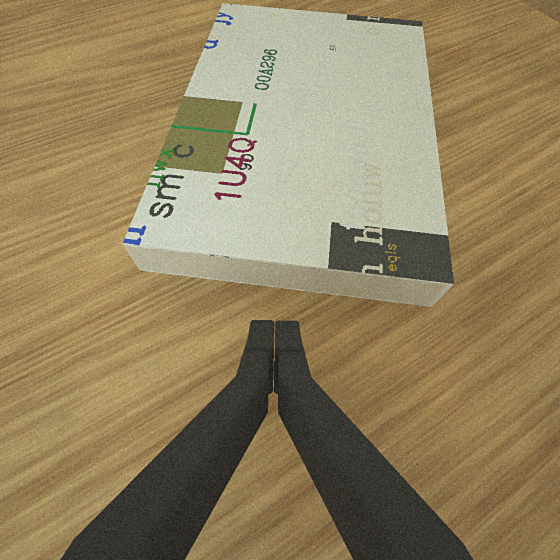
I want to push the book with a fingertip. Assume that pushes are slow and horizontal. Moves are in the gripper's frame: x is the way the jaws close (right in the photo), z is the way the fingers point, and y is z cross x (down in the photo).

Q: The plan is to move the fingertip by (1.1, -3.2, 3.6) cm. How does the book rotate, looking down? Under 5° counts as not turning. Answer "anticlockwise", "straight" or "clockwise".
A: straight

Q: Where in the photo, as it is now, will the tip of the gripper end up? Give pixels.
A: (303, 230)

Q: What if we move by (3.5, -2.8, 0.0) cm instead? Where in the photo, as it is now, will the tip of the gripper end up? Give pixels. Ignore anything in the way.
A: (383, 267)
